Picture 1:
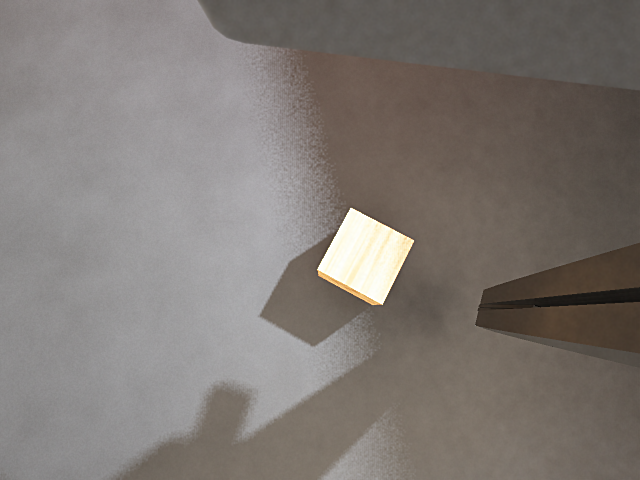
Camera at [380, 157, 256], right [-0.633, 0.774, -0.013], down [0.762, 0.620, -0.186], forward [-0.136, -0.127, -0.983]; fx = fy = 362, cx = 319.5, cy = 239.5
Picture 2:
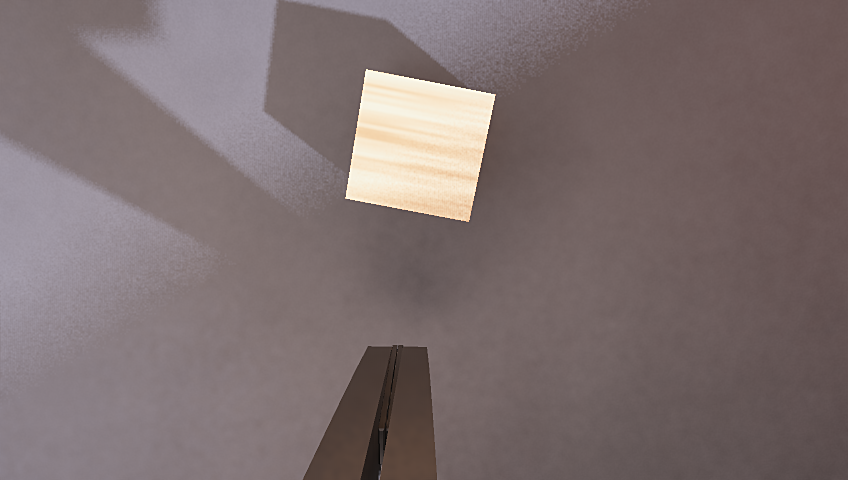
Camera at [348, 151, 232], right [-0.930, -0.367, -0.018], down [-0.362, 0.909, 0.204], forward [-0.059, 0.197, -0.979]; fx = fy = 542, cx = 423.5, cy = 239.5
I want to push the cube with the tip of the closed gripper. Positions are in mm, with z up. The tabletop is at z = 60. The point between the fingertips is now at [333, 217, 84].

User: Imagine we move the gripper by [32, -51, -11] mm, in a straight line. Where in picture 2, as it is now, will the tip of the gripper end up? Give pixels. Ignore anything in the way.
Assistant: [360, 153]

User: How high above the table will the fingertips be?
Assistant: 13 mm

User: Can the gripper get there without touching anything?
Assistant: No
